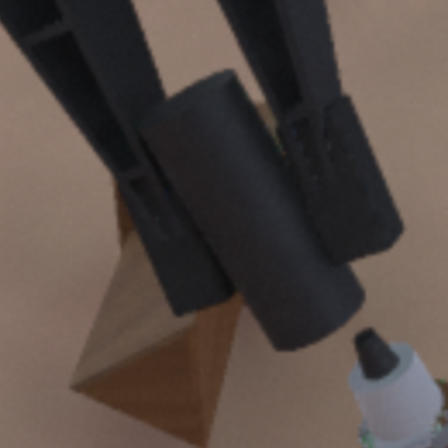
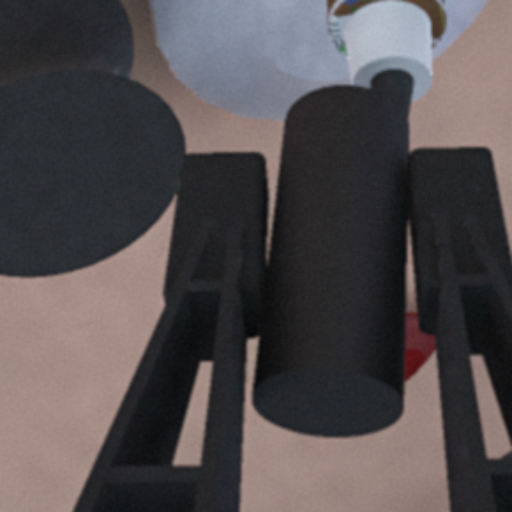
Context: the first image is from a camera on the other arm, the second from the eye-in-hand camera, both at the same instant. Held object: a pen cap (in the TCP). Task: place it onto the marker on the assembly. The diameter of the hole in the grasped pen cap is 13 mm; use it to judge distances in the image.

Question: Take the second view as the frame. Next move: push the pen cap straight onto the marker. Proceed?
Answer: No. Swing the pen cap's rear end 5 degrees right and 7 degrees away from the camera, pivoting on its leading end. Move the pen cap 6.3 mm right and 3.1 mm away from the camera. Then guide it straight on.
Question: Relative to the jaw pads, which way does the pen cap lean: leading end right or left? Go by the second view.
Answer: Right
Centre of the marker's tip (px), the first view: [364, 336]
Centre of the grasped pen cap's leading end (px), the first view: [319, 320]
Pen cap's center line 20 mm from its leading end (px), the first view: [253, 209]
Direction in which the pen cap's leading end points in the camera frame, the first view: [0.48, 0.85, 0.23]
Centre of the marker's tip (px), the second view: [395, 119]
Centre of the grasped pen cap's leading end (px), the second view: [347, 128]
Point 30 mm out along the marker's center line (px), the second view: [412, 327]
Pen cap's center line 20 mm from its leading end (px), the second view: [338, 255]
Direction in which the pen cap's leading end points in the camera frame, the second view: [0.05, -0.82, 0.57]
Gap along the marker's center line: 3.0 mm
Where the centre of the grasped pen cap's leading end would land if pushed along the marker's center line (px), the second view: [346, 109]
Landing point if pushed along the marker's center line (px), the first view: [328, 335]
